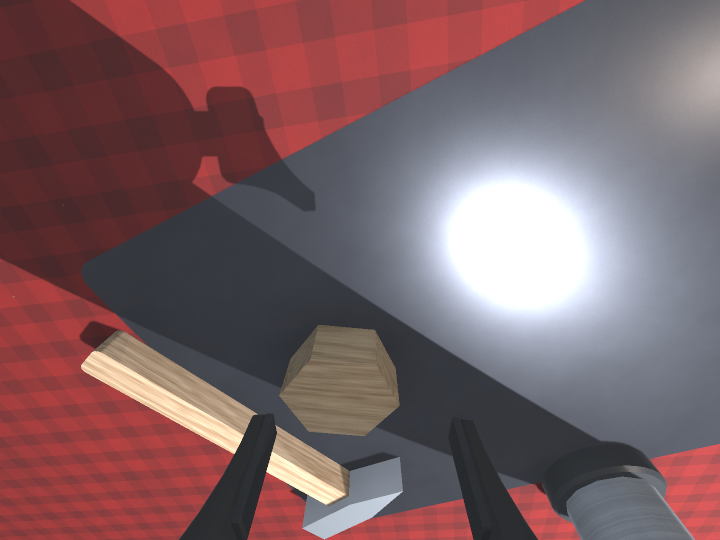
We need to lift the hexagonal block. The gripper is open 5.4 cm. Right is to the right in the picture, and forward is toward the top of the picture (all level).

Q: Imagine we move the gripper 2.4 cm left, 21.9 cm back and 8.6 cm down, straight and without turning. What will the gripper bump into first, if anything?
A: The hammer

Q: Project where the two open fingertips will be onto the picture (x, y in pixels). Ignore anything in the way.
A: (306, 495) and (366, 497)

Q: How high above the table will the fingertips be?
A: 1.4 cm
